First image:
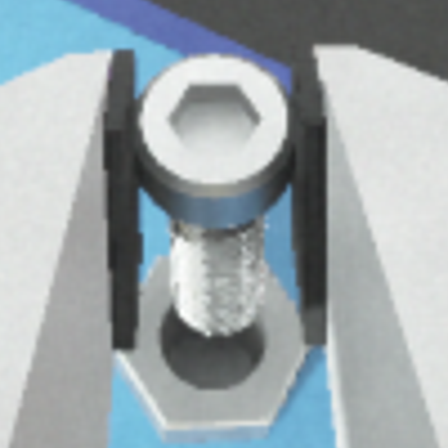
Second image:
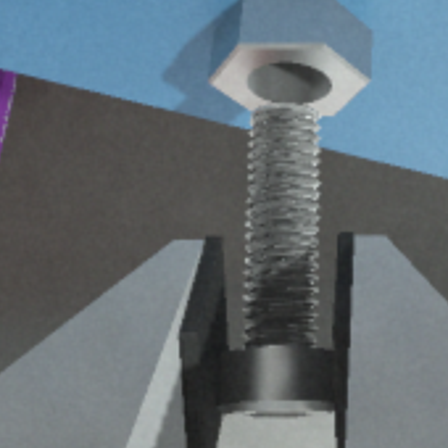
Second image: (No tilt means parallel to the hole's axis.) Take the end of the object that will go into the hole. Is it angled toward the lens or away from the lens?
Toward the lens

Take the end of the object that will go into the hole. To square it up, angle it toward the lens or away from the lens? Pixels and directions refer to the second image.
Away from the lens

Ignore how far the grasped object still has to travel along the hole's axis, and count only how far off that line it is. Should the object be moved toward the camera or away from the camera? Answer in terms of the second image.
toward the camera

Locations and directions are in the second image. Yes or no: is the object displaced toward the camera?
No

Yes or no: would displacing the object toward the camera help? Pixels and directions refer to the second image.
Yes

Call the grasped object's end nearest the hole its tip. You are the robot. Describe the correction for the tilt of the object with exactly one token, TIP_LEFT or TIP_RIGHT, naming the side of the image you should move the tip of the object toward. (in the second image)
TIP_RIGHT
